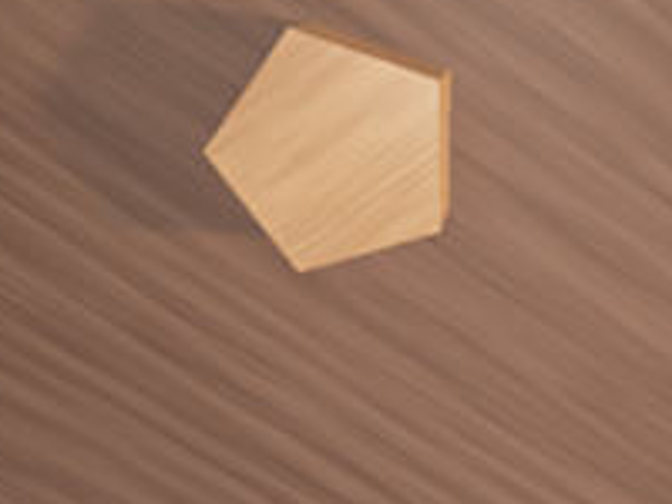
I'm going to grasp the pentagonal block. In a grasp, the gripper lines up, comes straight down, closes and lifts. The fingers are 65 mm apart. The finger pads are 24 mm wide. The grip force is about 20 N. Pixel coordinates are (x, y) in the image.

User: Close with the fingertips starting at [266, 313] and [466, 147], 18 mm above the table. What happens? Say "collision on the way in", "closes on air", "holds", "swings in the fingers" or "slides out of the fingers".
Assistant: collision on the way in
